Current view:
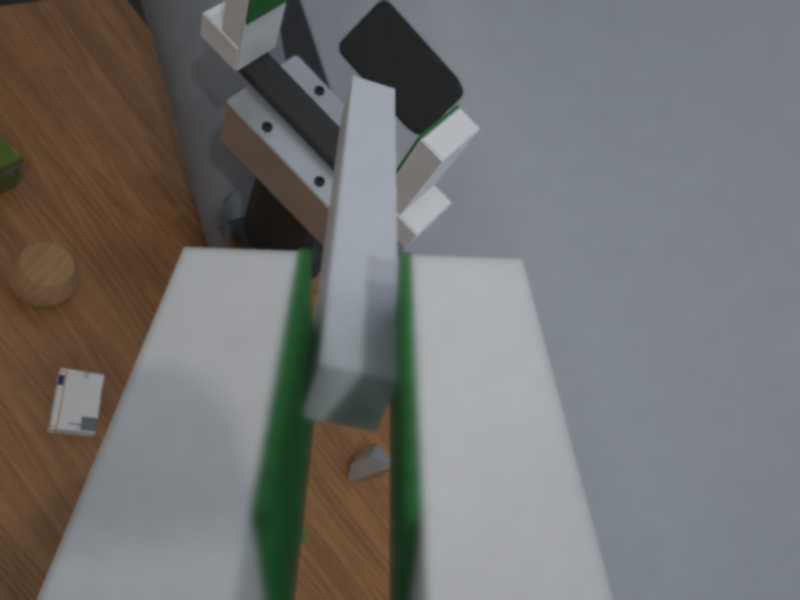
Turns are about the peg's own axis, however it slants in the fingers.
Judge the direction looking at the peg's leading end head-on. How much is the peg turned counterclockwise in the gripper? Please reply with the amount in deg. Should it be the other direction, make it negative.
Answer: +15

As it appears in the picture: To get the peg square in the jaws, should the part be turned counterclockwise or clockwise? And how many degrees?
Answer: Counterclockwise, 15°

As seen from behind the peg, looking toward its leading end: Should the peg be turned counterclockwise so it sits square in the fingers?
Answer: Yes

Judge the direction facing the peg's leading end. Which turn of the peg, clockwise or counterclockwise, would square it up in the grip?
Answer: Clockwise
